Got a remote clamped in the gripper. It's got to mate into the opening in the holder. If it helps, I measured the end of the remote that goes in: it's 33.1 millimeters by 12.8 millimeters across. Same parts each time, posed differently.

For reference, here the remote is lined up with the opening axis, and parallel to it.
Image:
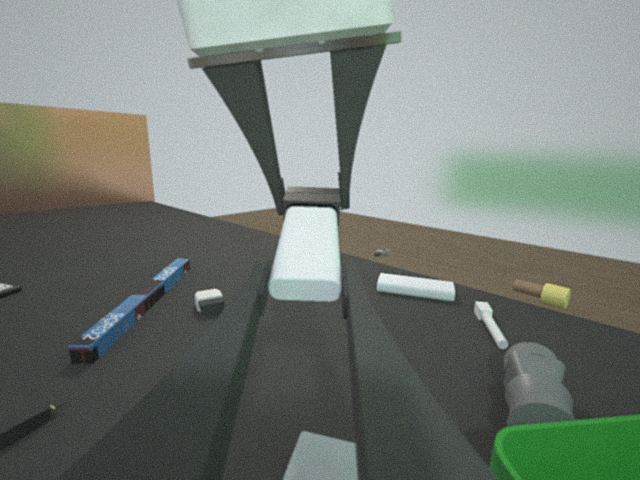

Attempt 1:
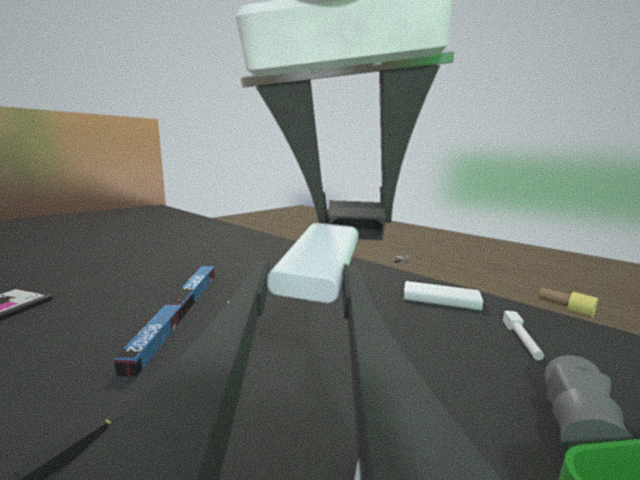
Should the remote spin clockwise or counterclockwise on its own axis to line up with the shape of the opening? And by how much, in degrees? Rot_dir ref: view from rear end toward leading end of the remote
0°
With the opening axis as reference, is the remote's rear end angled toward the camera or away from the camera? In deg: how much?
Toward, 11°
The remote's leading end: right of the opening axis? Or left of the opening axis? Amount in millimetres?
Left, 16.1 mm
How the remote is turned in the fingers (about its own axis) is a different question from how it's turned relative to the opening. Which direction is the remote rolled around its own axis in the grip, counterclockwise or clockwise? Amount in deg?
Clockwise, 1°
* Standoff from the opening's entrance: 5.5 mm
